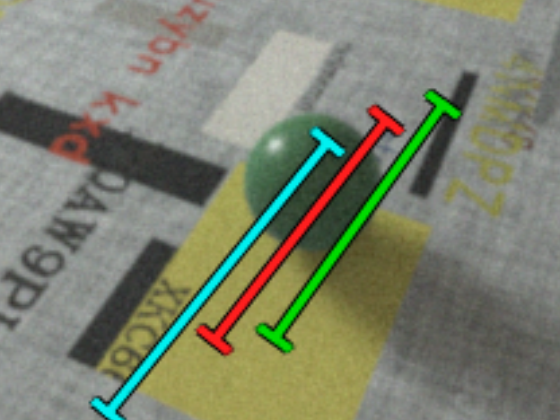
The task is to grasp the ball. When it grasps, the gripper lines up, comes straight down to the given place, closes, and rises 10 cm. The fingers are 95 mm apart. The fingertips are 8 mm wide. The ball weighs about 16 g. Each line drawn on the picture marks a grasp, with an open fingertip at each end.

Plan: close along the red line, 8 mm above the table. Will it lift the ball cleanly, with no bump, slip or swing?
Yes.
